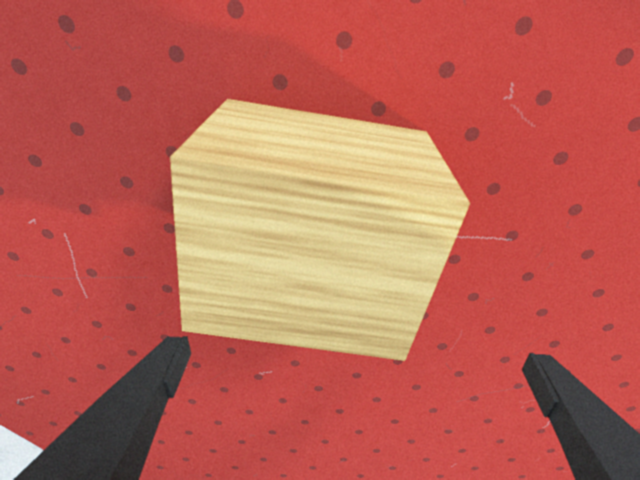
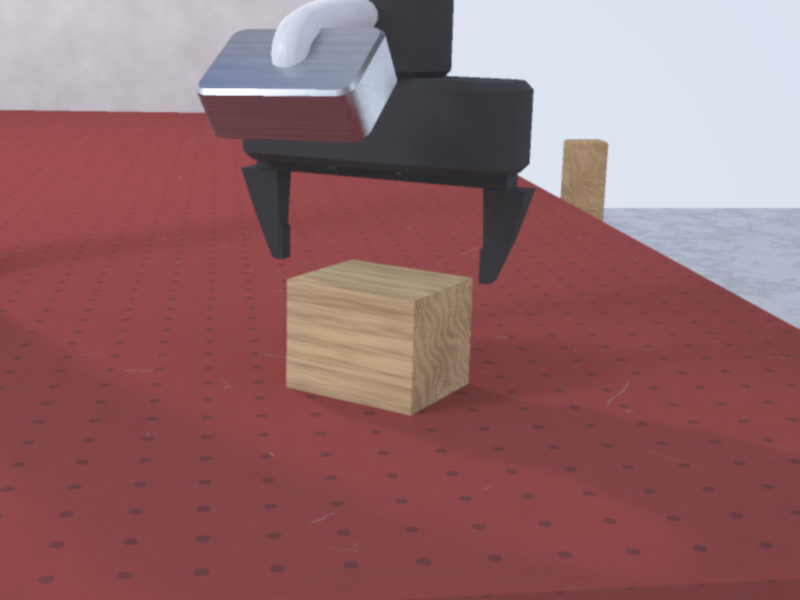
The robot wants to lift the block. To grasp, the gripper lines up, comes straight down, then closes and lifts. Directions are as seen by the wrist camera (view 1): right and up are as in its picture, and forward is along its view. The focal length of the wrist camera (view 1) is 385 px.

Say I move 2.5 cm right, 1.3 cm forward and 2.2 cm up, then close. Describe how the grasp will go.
A finger hits the block on the way in.
